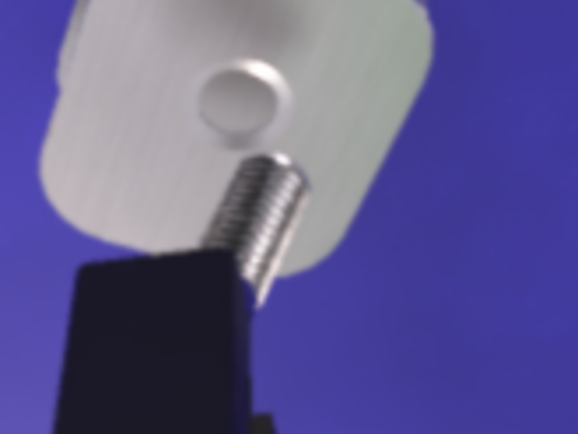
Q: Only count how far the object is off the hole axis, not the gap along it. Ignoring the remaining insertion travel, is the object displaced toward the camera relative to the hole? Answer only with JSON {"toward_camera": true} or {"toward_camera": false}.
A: {"toward_camera": true}
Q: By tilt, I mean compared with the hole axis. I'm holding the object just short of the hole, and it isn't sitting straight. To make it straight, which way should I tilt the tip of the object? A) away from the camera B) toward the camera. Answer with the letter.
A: A
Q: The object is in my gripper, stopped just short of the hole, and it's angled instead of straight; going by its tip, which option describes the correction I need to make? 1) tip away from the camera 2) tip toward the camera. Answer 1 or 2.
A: 1
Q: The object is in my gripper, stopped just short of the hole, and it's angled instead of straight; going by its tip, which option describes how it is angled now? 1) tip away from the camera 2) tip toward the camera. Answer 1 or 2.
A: 2
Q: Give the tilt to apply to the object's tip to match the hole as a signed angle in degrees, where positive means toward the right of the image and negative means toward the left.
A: -18°
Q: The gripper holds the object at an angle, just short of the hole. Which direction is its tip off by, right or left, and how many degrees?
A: Right, 18 degrees
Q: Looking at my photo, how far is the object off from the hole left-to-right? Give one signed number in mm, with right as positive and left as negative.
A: +5 mm
